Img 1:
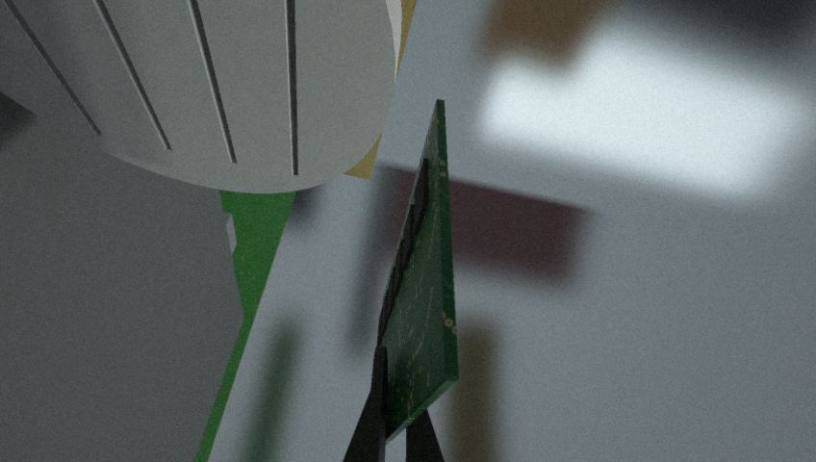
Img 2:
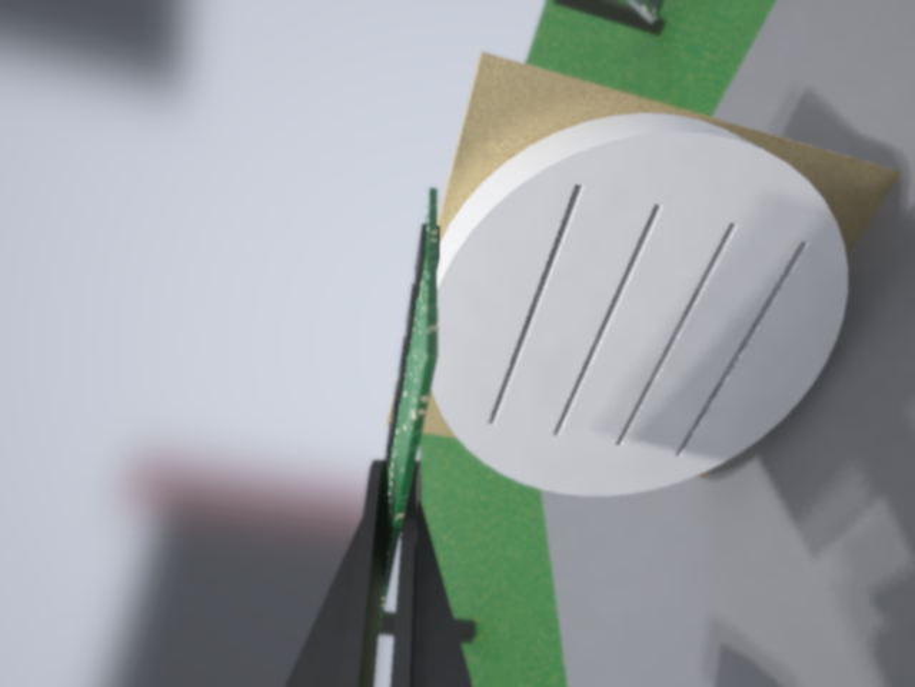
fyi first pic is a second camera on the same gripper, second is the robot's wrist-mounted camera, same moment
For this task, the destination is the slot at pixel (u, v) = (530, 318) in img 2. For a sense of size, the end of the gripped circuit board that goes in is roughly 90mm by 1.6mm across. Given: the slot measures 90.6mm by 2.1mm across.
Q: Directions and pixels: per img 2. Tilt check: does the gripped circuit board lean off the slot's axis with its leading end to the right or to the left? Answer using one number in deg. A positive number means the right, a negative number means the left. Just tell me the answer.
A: 3
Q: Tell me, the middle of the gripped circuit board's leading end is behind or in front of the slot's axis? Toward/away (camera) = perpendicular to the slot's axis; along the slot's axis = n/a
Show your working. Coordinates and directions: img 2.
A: Img 2: leading end at (405, 354), slot at (530, 318)
Img 1: leading end at (403, 232), slot at (292, 91)
Let g be the gap along the axis, d the offset away from img 2's camera, and s the offset to the right in img 2
s ≈ -36.4 mm
In img 2 it looks -1.1 mm out along the axis: 0.52 g + 0.84 d + 0.15 s = -1.1
In img 1 it looks 23.7 mm out along the axis: 0.68 g - 0.57 d + 0.47 s = 23.7
Solving: g = 42.4 mm, d = -21.0 mm
Answer: in front
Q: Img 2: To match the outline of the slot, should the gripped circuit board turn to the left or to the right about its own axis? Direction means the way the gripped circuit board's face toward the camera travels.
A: right
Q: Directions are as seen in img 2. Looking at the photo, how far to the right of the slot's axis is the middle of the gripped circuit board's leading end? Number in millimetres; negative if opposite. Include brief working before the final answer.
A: Leading end at (405, 354), slot at (530, 318)
Gap along the axis ≈ 42.2 mm
Pushed straight in, it lands at (407, 279)
Its miss has a component of 114.5 px to the left
Scale that way ≈ 3.15 px/mm
Offset = 114.5 / 3.15 = 36.3 mm
Answer: -36.3
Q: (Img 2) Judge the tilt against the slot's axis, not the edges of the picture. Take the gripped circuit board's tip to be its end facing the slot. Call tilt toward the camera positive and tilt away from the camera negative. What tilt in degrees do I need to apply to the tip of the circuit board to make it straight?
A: -6°
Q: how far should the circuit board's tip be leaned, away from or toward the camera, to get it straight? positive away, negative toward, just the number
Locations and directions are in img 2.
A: +6°
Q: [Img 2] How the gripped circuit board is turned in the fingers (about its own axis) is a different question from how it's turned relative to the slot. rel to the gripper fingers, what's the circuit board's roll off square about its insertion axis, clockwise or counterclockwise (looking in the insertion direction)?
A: clockwise
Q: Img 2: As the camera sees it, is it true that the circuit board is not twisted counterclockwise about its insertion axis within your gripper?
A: Yes
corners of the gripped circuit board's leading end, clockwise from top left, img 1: (434, 107), (441, 109), (387, 296), (383, 295)
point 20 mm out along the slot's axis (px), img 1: (277, 135)
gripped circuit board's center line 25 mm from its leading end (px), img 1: (399, 309)
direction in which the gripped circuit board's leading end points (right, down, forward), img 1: [0.03, -0.79, 0.61]
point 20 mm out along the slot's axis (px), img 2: (540, 352)
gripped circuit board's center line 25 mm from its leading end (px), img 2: (401, 428)
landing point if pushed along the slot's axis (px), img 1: (411, 131)
